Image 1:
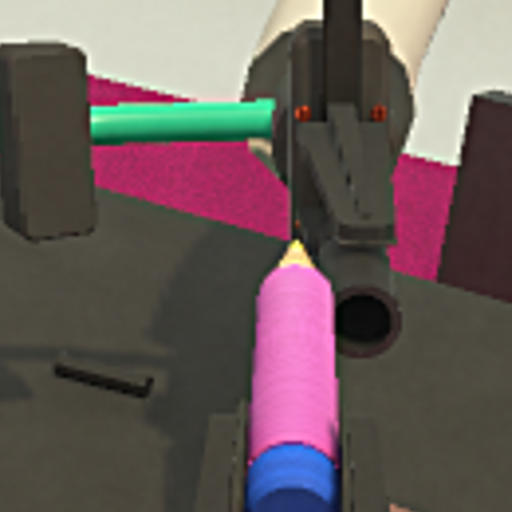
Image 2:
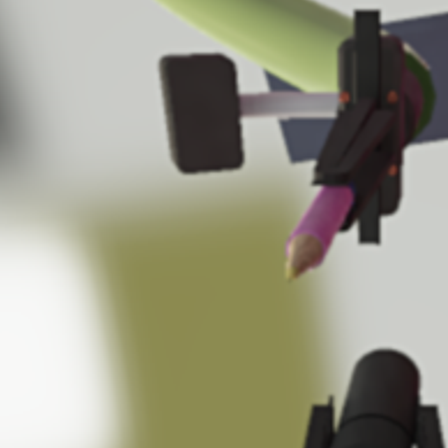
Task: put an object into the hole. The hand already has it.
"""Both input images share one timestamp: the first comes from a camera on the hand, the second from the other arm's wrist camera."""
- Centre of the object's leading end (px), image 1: [296, 244]
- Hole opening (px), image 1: [361, 322]
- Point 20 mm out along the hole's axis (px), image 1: [367, 363]
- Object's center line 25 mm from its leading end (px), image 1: [295, 298]
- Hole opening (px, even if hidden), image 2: [386, 379]
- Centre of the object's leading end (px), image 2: [289, 280]
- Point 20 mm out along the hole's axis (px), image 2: [392, 346]
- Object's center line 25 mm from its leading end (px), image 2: [306, 250]
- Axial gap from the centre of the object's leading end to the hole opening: 29.4 mm
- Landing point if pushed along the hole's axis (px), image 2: [266, 321]
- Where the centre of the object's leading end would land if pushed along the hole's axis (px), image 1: [293, 192]

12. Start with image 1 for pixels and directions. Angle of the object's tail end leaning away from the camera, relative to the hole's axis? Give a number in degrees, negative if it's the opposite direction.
0.4

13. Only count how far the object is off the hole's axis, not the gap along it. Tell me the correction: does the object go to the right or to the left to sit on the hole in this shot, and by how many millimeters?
To the right, 11.3 millimeters

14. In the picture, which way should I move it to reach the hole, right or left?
right

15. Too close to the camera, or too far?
Too close.

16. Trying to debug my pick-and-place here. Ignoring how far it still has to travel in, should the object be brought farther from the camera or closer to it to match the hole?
Farther

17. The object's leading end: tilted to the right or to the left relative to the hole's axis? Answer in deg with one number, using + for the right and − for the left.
1.5
